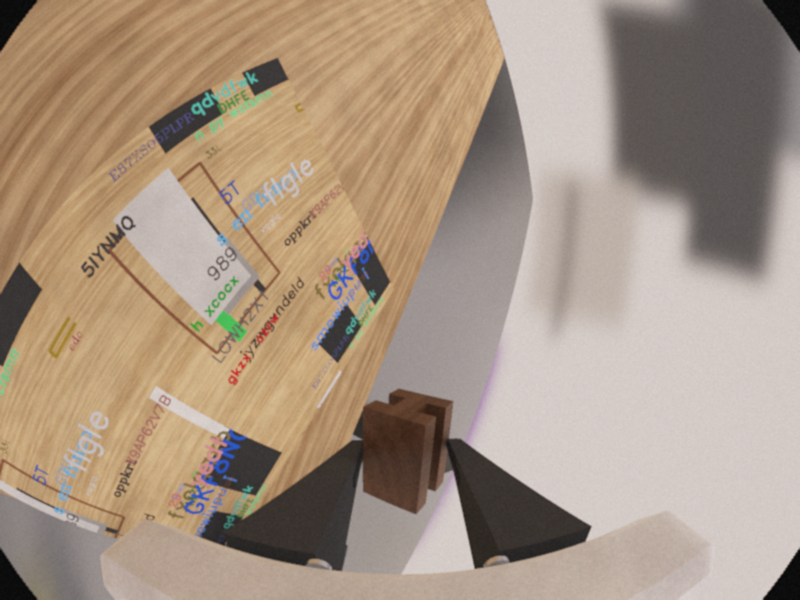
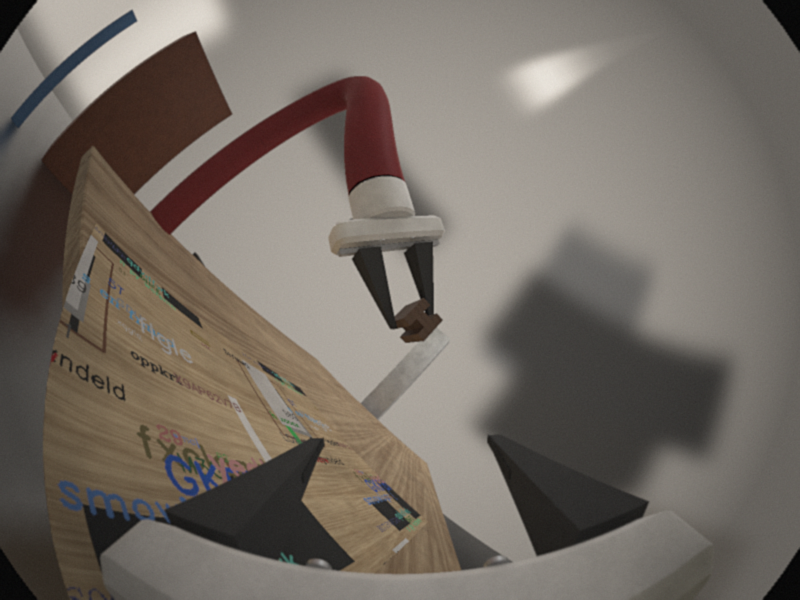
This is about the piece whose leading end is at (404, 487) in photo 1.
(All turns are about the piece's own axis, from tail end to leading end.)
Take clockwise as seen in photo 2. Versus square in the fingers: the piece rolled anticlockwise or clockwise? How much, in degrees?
anticlockwise, 30°
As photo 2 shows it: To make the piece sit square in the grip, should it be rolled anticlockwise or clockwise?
clockwise
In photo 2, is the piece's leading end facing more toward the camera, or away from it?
toward
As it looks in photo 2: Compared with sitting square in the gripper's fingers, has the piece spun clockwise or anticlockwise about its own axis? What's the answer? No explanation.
anticlockwise
